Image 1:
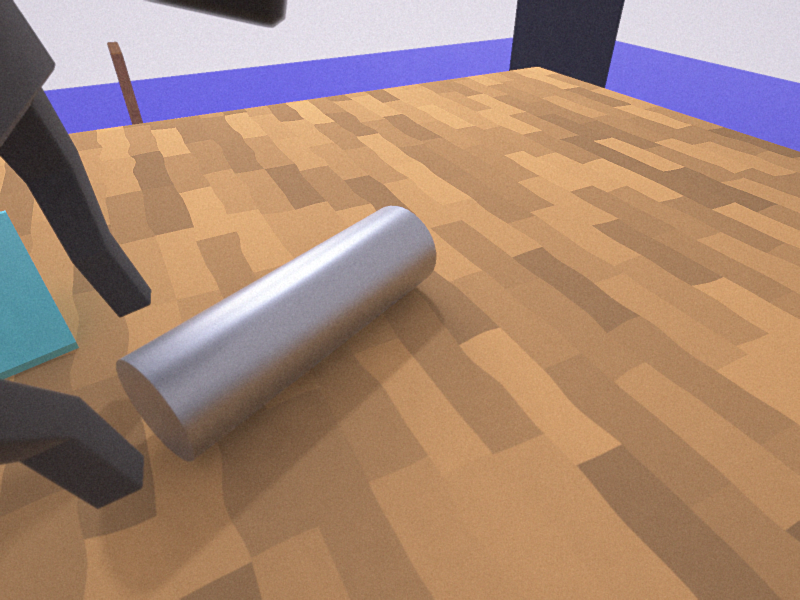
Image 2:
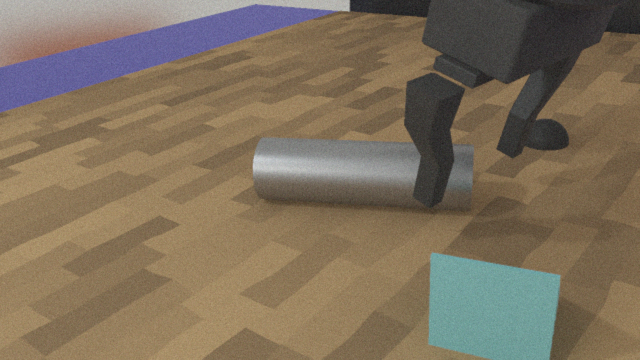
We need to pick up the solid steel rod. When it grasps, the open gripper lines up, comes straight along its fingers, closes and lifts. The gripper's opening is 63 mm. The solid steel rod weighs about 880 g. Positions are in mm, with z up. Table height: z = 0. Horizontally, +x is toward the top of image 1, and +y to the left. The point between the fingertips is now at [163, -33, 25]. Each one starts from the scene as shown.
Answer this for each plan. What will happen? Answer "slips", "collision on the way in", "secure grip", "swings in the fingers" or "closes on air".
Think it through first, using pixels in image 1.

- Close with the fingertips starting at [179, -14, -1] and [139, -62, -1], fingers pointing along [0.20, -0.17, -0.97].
Open fingertips: [117, 395] and [226, 503]
Their height above the table: -1 mm
Way in: a finger hits the table at [209, 519].
Answer: collision on the way in

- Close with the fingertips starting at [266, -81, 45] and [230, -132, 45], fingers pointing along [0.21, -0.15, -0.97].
Open fingertips: [329, 167] and [458, 206]
Their height above the table: 45 mm
Way in: clear.
Between the pads: nothing. They close 8 mm short of it.
Answer: closes on air

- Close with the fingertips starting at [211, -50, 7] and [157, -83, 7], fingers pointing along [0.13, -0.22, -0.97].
Open fingertips: [242, 319] and [306, 434]
Their height above the table: 7 mm
Way in: clear.
The fingers overlap it by 31 mm from their tips.
Width at the pads: 41 mm
Once gripped, the pads press on it about 20° from head-on.
Weight: about 880 g
Center of mass: [303, 311]
That's more twist than the pads can resist.
Answer: swings in the fingers

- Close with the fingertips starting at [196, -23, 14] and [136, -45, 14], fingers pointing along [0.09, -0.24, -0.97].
Open fingertips: [151, 330] and [145, 479]
Their height above the table: 14 mm
Way in: clear.
The fingers overlap it by 20 mm from their tips.
They meet a corner or a slope.
That's too steep for friction to hold.
Answer: slips

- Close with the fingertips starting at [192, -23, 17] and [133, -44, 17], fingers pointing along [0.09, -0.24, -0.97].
Open fingertips: [143, 332] and [134, 487]
Their height above the table: 17 mm
Way in: clear.
The fingers overlap it by 16 mm from their tips.
They meet a corner or a slope.
That's too steep for friction to hold.
Answer: slips
